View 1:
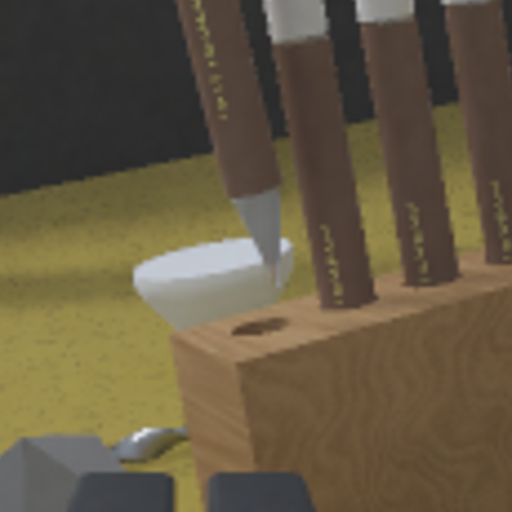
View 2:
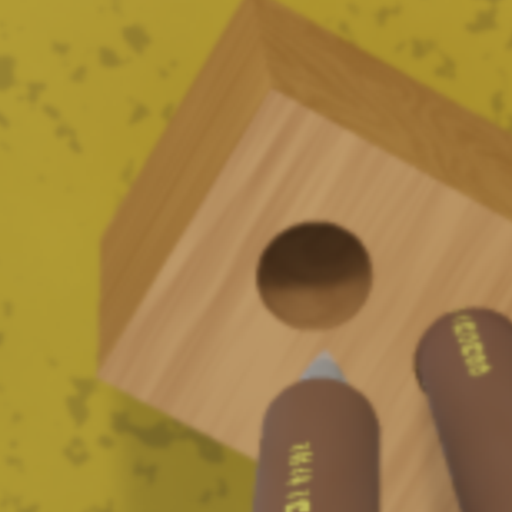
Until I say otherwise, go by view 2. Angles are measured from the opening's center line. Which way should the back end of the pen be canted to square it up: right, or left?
It should be canted right.
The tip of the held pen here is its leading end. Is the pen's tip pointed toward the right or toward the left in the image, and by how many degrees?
Toward the right, 5°
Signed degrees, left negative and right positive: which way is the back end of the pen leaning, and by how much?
-5°
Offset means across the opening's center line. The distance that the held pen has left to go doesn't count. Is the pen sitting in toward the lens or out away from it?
out
